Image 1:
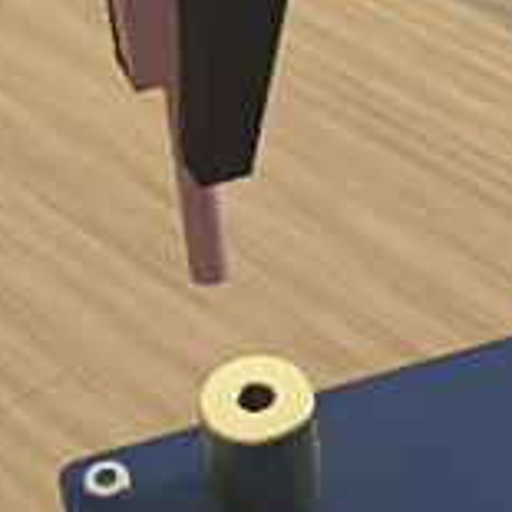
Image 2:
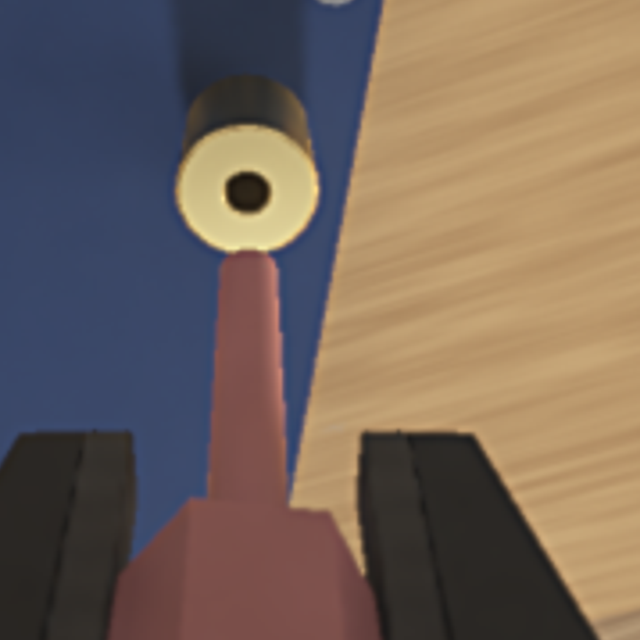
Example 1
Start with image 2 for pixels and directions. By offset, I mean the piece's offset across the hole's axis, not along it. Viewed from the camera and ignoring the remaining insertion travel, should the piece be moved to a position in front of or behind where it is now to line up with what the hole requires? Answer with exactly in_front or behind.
behind
